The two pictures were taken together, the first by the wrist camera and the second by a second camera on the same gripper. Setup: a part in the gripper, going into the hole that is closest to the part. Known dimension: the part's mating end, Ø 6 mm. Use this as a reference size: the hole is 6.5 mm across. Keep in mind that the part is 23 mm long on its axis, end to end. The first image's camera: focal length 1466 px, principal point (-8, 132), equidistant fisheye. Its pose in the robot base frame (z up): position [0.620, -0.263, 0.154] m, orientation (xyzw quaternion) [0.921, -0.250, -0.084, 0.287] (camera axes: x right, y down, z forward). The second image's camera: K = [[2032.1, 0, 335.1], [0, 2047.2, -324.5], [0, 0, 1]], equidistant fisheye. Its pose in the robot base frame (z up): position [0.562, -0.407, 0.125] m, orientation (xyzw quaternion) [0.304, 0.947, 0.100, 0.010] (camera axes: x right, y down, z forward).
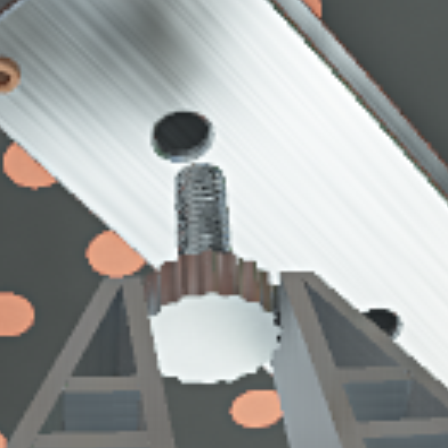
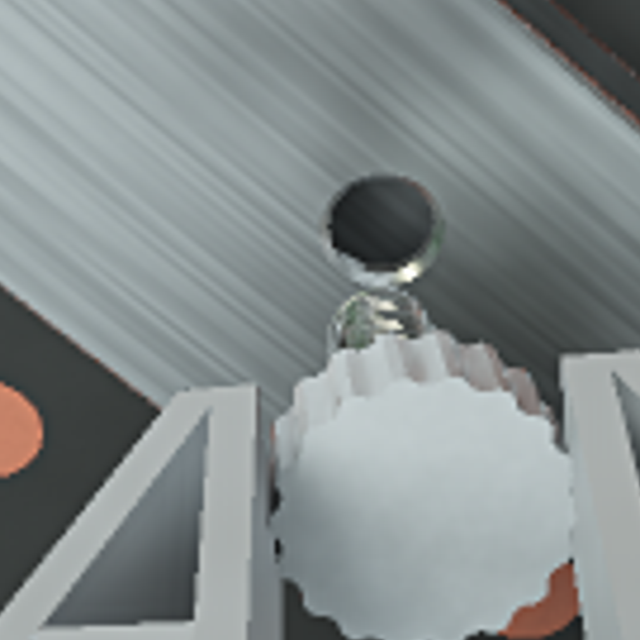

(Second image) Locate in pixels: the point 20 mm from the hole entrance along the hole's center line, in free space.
(406, 402)
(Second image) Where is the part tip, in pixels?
(379, 334)
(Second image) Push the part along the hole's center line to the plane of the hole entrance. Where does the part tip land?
(369, 251)
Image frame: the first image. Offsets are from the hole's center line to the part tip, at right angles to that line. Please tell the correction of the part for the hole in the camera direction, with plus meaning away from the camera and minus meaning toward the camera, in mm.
+1.1 mm
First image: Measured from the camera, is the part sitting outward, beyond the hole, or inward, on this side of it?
Inward
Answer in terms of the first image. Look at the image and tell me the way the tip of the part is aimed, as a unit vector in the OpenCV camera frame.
[0.05, -0.67, 0.74]
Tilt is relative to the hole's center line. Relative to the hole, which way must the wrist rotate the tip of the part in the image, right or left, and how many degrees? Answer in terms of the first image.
Left, 4 degrees
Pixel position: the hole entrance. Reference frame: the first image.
(182, 137)
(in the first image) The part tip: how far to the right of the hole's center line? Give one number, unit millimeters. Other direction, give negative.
1.2
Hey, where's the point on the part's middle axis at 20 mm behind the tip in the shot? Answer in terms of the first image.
(208, 316)
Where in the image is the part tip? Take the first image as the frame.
(199, 180)
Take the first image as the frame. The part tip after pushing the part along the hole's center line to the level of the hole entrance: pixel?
(190, 127)
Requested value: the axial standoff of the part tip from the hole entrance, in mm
10.3 mm
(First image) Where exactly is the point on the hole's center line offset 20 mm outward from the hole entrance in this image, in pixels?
(199, 244)
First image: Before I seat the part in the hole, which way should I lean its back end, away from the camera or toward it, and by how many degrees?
Toward the camera, by 7 degrees.
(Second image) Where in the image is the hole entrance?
(382, 230)
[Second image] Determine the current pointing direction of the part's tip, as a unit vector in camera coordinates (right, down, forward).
[-0.07, -0.06, 1.00]
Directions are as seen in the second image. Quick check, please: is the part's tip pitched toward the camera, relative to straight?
No
